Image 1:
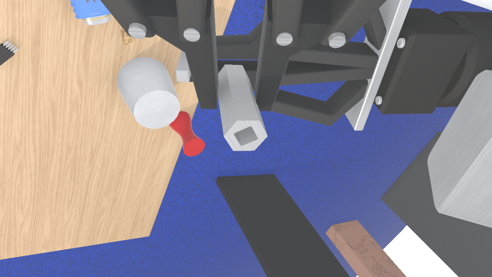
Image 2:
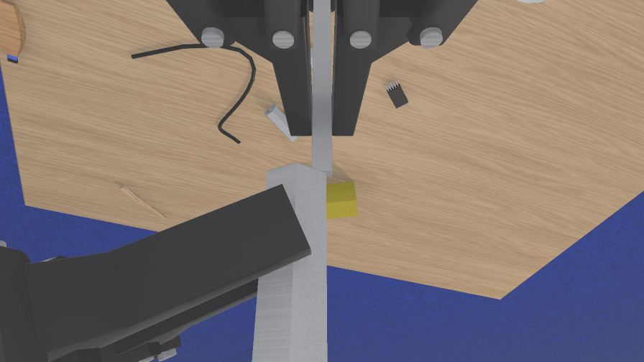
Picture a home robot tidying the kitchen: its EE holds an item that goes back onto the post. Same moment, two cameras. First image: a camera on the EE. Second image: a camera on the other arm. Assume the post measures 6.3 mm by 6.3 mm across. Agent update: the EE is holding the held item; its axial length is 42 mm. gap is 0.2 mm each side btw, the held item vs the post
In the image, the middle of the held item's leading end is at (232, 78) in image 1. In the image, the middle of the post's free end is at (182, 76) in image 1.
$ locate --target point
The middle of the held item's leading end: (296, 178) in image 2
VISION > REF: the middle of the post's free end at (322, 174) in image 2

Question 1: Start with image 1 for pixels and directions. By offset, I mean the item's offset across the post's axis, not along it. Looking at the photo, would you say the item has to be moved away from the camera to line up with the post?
Yes
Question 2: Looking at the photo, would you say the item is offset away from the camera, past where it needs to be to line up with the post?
No
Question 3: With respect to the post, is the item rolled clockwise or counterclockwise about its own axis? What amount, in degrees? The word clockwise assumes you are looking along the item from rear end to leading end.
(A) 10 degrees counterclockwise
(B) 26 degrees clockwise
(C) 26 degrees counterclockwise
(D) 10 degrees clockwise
C
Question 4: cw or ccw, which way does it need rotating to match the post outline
cw
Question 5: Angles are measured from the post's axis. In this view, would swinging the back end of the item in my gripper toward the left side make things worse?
No
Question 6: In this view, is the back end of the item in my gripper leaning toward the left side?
No
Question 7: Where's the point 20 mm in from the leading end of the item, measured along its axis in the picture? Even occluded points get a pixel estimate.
(237, 102)
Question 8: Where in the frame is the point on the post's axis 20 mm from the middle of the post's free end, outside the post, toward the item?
(176, 98)
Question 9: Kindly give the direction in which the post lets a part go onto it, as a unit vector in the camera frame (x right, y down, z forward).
[-0.03, -0.64, 0.77]
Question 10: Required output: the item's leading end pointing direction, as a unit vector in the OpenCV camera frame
[-0.15, -0.64, 0.76]
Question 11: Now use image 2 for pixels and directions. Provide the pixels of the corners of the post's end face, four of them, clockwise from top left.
(313, 170), (330, 170), (330, 177), (313, 177)
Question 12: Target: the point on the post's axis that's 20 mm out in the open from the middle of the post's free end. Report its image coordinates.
(322, 238)
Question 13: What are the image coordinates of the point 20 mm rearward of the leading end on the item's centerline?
(293, 260)
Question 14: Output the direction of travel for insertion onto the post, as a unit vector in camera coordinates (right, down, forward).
[0.00, -0.93, 0.37]
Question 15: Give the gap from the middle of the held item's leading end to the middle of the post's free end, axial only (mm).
11.5
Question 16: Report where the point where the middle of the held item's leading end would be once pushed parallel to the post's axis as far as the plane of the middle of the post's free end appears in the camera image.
(297, 135)
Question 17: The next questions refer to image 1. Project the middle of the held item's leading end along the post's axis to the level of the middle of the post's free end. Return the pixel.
(232, 66)
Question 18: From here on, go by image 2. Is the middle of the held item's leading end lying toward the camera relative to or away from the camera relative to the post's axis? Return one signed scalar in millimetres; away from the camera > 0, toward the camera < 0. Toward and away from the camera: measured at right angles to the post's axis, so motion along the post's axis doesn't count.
-24.4
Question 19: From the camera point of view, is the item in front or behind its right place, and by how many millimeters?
In front, 24.4 mm
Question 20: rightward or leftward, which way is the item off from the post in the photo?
leftward
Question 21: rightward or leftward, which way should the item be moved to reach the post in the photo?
rightward
